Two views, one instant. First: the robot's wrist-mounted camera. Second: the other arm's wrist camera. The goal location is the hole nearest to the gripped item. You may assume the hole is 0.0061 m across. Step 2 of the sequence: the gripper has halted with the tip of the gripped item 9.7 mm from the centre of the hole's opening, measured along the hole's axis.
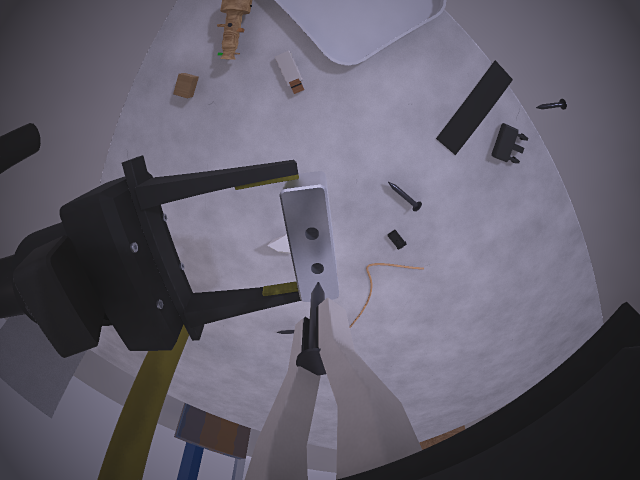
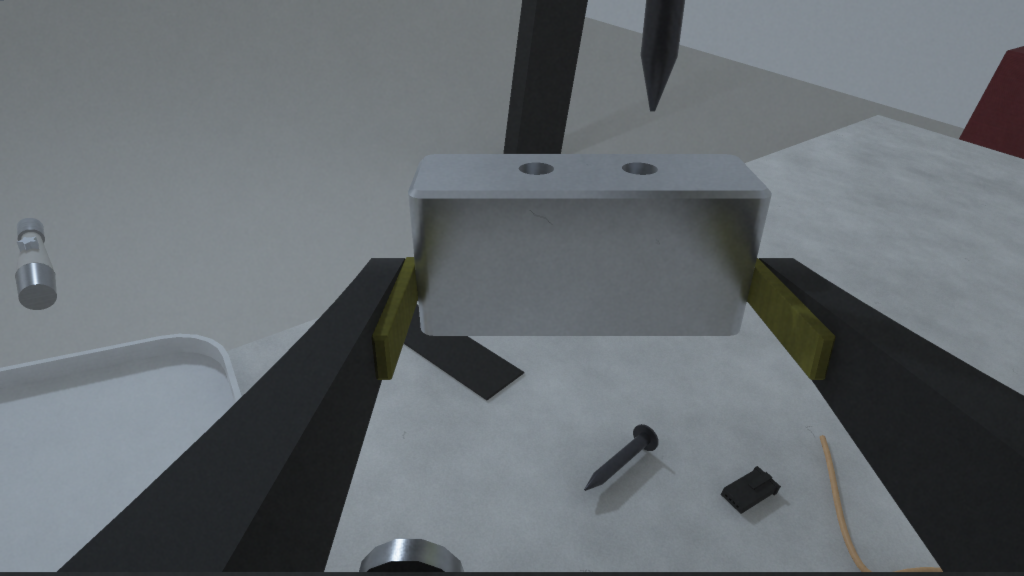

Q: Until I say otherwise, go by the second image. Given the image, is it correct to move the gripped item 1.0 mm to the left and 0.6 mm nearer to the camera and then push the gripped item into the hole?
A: Yes. It's already straight, so go ahead.
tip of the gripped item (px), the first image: (318,282)
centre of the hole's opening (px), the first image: (317,268)
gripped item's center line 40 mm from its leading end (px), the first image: (316,353)
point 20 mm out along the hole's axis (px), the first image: (316,294)
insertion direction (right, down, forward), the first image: [0.01, -0.44, 0.90]
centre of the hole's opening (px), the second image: (639,168)
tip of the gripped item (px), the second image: (652,111)
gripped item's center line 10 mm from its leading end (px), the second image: (660,46)
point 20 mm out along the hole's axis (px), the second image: (653,45)
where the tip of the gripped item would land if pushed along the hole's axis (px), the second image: (645,167)
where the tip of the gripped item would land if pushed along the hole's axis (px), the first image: (318,270)
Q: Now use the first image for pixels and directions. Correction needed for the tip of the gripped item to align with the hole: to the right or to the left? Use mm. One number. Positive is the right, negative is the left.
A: -0.6
